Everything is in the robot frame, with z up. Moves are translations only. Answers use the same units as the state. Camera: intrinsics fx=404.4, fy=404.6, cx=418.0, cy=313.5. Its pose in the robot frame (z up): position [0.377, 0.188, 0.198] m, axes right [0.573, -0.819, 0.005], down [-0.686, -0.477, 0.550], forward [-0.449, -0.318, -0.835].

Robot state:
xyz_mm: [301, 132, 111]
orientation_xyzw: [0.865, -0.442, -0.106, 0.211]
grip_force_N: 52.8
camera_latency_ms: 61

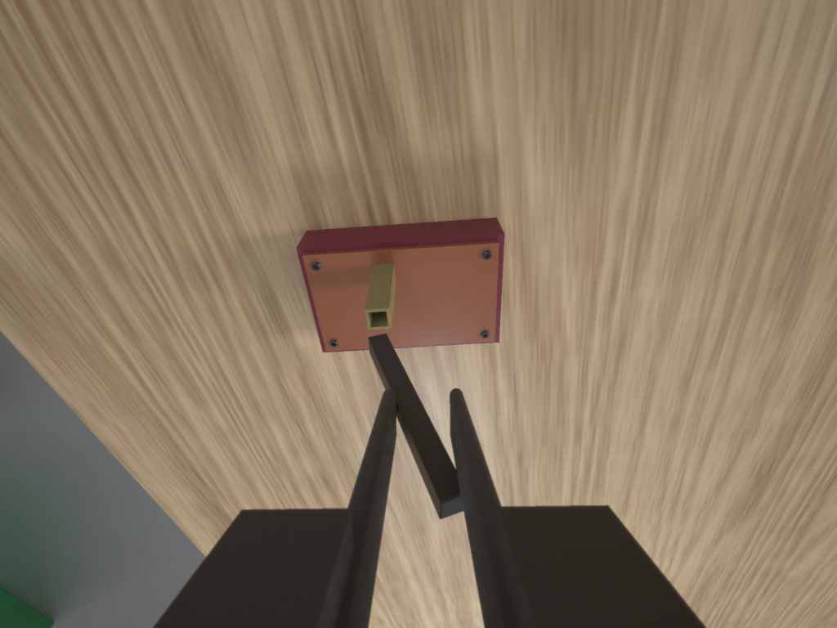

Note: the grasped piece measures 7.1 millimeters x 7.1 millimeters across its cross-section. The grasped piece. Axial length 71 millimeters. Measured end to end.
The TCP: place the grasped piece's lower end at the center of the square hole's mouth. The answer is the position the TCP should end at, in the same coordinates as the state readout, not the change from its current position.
[303, 134, 99]
